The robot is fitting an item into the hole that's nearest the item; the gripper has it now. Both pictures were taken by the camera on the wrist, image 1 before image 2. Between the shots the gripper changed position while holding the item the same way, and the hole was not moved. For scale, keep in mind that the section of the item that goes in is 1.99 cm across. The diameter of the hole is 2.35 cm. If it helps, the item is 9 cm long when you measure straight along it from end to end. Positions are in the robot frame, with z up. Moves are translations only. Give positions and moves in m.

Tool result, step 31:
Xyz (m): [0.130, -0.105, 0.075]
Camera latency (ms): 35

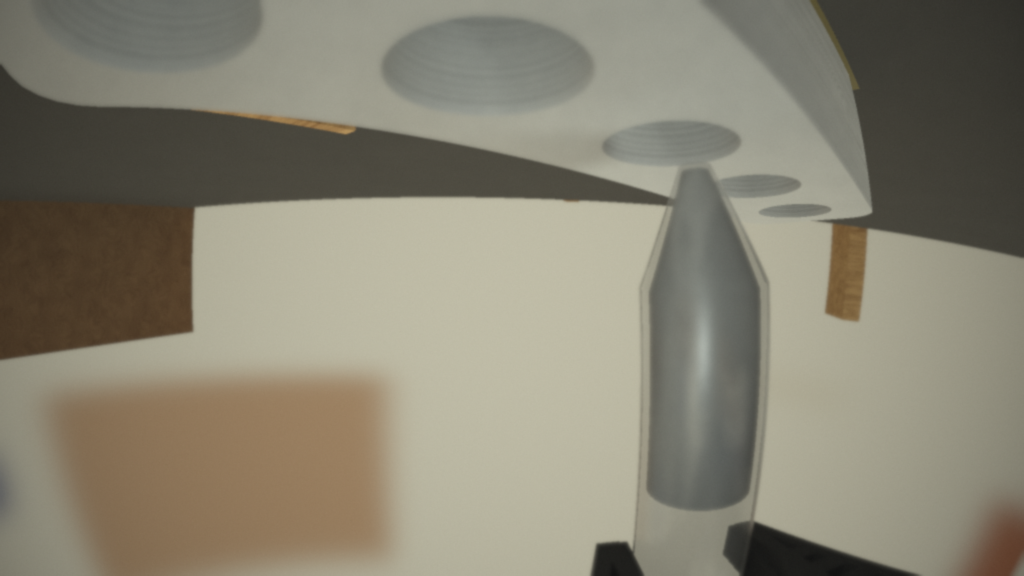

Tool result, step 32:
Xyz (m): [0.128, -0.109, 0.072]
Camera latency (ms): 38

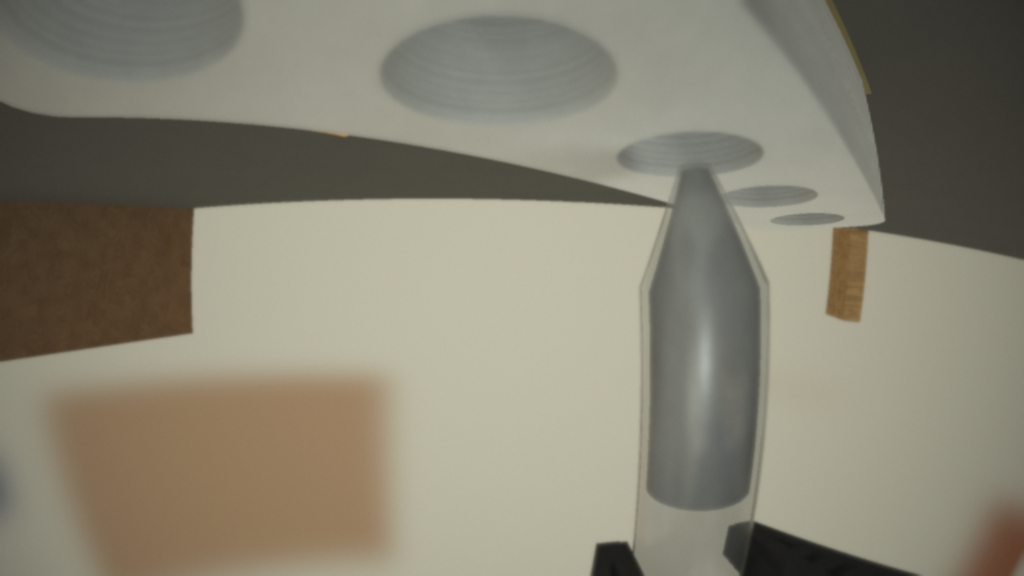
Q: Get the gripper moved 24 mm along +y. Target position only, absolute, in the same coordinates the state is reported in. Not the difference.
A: [0.128, -0.085, 0.072]
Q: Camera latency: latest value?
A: 38 ms
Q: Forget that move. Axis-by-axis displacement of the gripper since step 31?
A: [-0.002, -0.004, -0.003]
